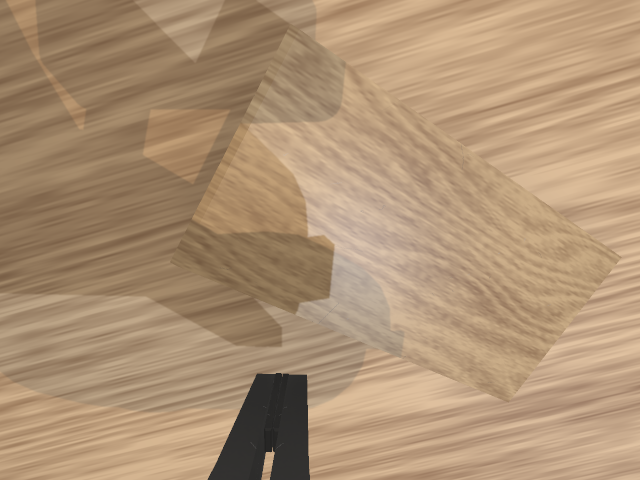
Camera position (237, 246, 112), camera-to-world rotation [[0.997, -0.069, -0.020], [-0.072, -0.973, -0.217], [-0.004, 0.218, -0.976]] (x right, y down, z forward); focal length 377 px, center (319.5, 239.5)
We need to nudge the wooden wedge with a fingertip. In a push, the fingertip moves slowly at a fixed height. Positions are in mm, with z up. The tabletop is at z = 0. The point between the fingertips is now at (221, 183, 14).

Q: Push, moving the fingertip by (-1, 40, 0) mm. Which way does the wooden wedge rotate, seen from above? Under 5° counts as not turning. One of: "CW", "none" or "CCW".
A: CW
